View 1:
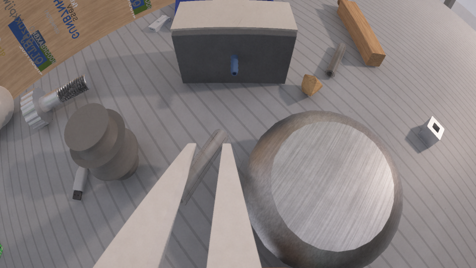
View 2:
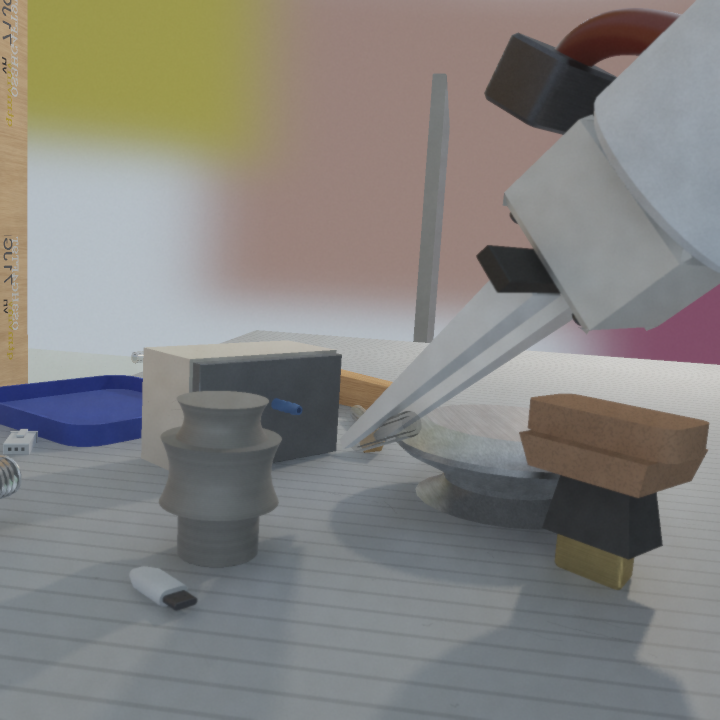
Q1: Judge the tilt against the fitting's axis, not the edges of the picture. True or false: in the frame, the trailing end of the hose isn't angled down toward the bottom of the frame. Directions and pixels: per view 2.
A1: True

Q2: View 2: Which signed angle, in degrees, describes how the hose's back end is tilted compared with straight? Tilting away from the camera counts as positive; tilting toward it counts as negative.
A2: -28°

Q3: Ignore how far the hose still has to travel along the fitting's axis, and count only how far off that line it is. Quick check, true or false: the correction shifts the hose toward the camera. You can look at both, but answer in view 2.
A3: False

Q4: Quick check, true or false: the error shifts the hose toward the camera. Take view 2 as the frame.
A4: True

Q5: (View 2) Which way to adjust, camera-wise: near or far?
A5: Far.

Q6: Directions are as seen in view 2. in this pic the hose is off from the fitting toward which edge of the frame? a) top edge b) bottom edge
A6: b

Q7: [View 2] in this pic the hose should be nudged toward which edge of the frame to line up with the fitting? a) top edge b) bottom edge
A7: a
